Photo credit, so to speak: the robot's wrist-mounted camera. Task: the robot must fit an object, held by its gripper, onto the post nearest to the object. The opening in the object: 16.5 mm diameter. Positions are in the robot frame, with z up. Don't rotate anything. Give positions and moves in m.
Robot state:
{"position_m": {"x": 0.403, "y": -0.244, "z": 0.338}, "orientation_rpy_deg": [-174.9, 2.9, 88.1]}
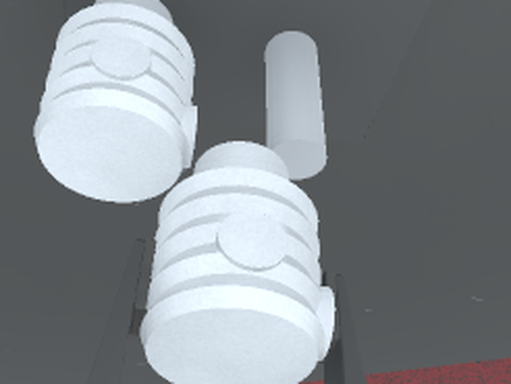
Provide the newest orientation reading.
[-174.9, 2.9, 88.1]
